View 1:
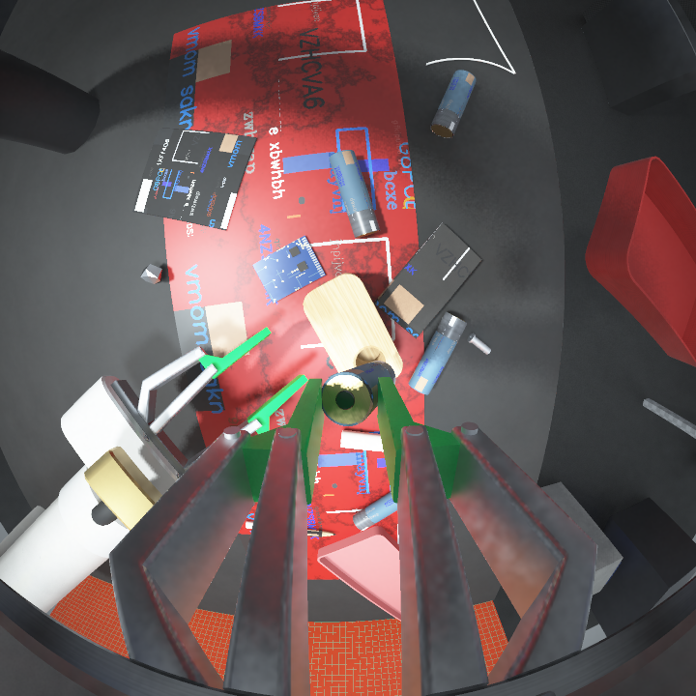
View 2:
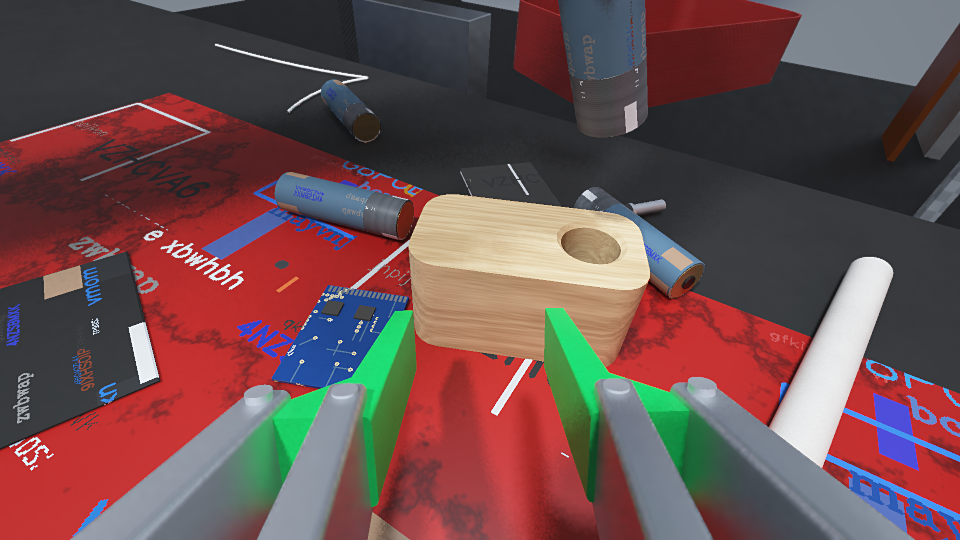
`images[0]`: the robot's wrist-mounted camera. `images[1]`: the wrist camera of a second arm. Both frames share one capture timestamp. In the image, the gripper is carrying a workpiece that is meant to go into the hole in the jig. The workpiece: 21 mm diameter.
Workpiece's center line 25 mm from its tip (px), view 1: (369, 383)
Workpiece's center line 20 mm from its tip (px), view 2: (605, 54)
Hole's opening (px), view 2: (591, 241)
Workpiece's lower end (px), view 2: (611, 118)
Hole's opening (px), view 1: (370, 362)
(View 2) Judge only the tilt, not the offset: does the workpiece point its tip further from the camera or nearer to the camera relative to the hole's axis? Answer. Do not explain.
Further
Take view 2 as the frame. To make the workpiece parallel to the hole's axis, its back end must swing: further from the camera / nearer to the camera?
Further
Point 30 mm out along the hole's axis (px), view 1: (374, 376)
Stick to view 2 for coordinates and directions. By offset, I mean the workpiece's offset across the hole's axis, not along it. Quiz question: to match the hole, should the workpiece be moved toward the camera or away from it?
Toward it
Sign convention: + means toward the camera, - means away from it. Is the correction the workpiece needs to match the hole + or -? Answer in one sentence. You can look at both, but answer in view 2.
The correction is +.
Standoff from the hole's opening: 4.49 cm
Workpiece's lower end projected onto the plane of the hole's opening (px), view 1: (372, 356)
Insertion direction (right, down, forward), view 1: [-0.01, -0.26, 0.97]
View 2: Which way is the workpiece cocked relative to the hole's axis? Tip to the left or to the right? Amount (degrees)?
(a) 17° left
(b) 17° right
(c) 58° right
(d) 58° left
b
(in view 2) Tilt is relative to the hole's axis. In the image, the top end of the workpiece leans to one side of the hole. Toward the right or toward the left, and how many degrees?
Toward the left, 17°
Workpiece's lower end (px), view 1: (378, 378)
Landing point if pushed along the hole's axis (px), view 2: (582, 235)
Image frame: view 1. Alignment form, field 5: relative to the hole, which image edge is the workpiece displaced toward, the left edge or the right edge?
Right edge
